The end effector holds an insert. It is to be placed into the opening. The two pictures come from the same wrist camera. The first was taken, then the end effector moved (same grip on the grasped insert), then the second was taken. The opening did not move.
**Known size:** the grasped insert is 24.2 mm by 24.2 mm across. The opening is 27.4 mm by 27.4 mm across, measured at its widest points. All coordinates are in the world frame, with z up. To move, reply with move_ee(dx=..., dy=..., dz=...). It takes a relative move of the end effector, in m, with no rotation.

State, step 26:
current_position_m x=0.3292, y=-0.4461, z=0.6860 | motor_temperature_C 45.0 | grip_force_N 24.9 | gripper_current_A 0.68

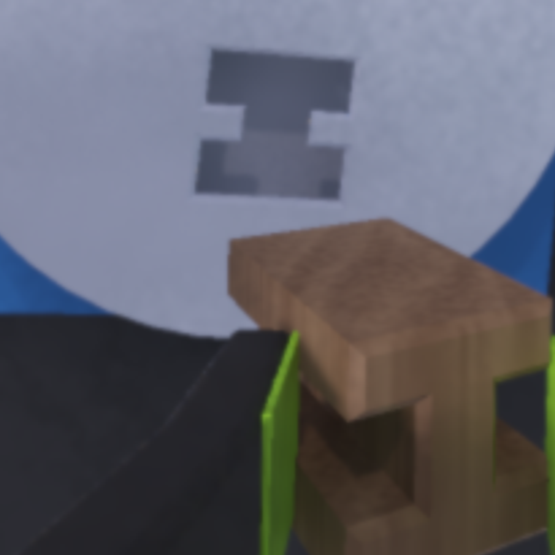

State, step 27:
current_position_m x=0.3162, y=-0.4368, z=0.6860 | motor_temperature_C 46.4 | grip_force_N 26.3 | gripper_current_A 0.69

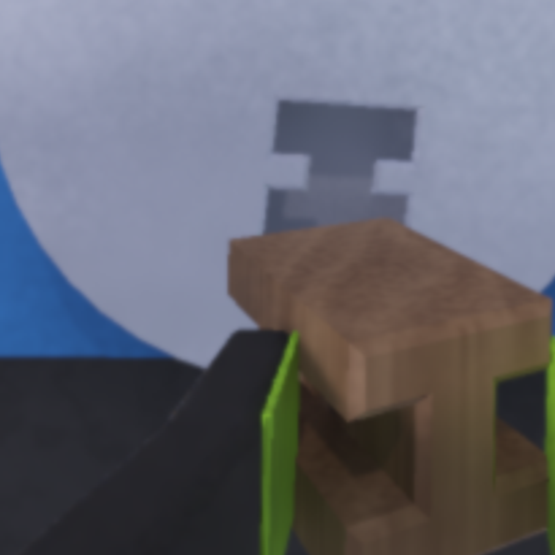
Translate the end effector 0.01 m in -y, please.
move_ee(dx=0.0000, dy=-0.0100, dz=0.0000)
